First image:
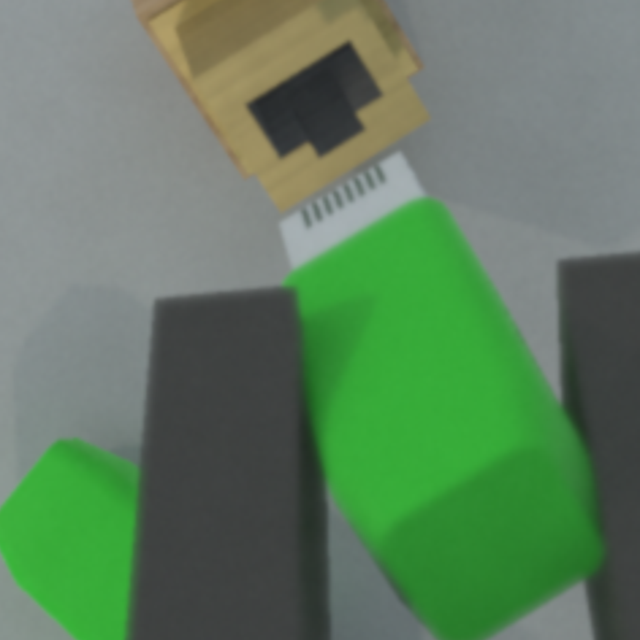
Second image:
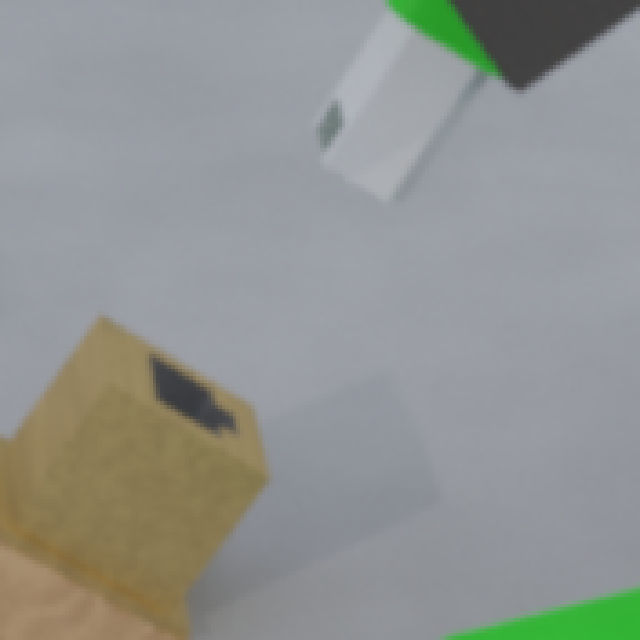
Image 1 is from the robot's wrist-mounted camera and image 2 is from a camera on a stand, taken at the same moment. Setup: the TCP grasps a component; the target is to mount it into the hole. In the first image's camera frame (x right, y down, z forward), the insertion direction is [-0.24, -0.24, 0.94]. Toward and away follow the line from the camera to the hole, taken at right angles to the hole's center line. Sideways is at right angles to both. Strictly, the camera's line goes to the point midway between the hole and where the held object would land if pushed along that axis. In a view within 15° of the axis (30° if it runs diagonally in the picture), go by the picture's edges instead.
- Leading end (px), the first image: (358, 216)
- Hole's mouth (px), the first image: (314, 99)
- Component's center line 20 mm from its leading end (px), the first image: (404, 329)
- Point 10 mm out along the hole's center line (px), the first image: (335, 138)
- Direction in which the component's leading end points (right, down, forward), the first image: [-0.19, -0.22, 0.96]
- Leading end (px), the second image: (348, 164)
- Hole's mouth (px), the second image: (184, 394)
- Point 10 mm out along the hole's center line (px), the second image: (246, 309)
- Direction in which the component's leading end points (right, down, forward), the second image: [-0.57, 0.78, 0.26]
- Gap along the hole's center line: 27 mm
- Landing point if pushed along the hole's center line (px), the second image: (179, 396)
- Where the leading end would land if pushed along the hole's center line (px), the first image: (299, 101)

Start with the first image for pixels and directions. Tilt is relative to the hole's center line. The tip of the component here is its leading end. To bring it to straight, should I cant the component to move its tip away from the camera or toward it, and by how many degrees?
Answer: Tip toward the camera, 3°

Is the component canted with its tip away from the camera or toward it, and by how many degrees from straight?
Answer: Tip away from the camera, 3°

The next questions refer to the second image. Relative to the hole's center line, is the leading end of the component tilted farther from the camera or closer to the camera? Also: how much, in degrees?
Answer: 3° farther

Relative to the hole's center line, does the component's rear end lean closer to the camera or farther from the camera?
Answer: Closer

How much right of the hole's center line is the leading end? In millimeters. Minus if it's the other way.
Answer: 0
